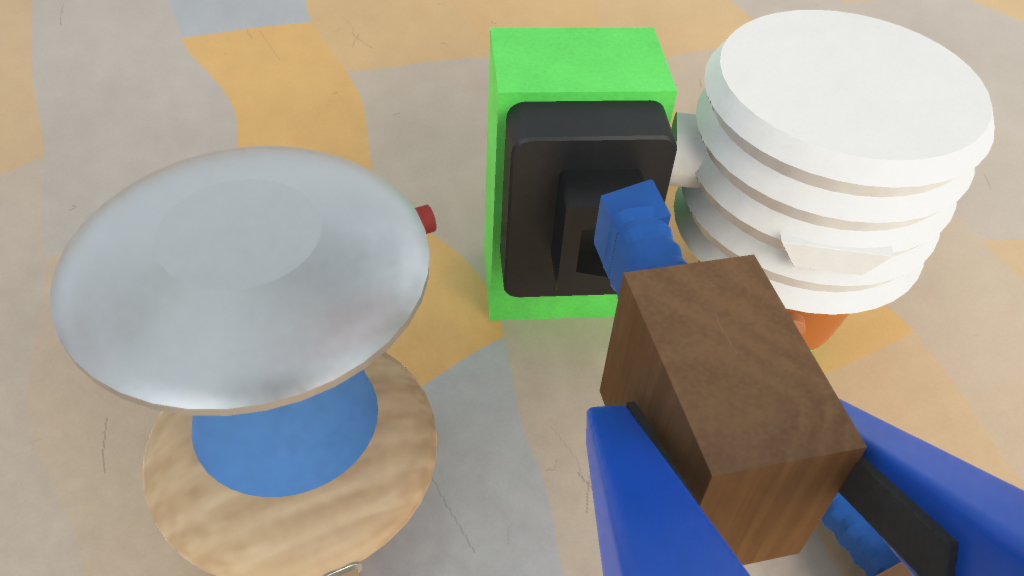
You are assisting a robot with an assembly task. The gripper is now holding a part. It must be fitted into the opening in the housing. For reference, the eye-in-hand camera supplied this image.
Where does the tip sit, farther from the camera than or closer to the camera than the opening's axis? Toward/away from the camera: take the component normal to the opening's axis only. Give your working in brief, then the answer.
Tip at (620, 215), opening at (602, 251)
Gap along the axis ≈ 6.3 mm
Pushed straight in, it lands at (614, 192)
Its miss has a component of 54.5 px closer to the camera
Scale that way ≈ 3.75 px/mm
Offset = 54.5 / 3.75 = 14.5 mm
Answer: Closer

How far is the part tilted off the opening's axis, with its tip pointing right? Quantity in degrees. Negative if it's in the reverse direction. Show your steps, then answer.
Tip at (620, 215)
50 mm back along its center line: (728, 448)
If it were straight, that would be at (679, 453)
The difference has a component of 48.6 px right
At about 7.15 px/mm, that's 48.6 / 7.15 = 6.8 mm
Its rear end leans asin(6.8 / 50) = 8° that way, so its tip points left
Answer: -8

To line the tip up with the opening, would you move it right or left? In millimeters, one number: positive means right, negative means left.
-4.8

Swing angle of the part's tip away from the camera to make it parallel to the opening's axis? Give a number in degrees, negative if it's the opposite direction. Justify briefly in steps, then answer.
If it were straight, the part would be seen about 44° from end-on
It's seen about 47° from end-on
Its rear end leans 47 - 44 = 3° farther from the camera, so its tip points closer to the camera
Answer: 3
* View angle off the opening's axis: 46°
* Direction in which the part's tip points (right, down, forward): [-0.22, -0.72, 0.65]
